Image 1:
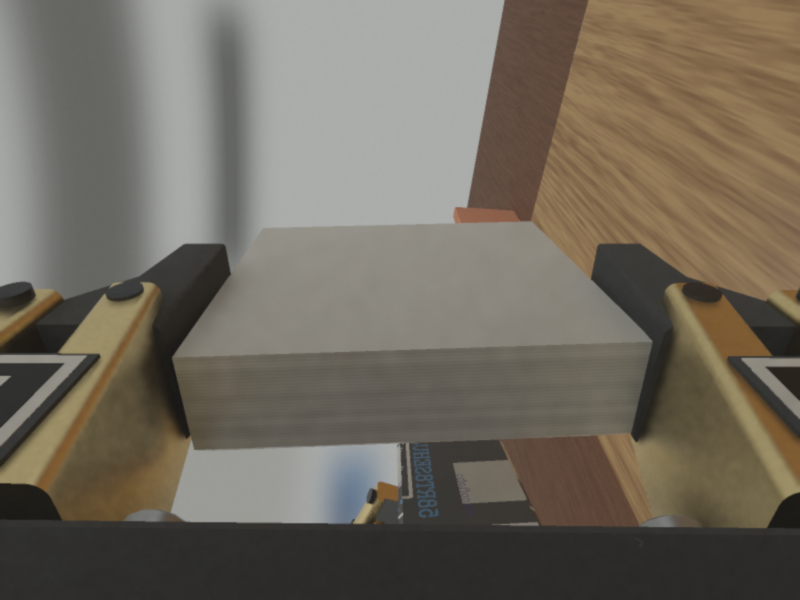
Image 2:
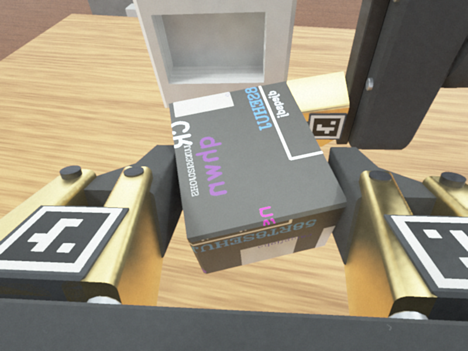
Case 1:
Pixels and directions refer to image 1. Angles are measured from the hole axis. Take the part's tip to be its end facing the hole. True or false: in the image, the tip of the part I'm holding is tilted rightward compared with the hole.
False
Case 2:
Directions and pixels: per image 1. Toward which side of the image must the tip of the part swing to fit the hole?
Right
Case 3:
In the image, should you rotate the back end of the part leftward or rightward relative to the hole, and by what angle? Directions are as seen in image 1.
Leftward, 3.3°
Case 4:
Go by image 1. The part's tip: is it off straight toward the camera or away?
Away, by 14.0°.
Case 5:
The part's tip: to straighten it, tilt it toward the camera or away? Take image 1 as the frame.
Toward, by 14.0°.
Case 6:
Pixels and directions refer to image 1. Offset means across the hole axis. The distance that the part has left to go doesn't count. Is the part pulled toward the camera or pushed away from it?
pulled
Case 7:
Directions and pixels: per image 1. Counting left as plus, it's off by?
-9.9 mm
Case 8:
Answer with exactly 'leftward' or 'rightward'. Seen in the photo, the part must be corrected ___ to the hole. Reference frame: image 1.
leftward
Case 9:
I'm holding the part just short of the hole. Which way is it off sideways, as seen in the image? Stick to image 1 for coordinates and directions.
Right.
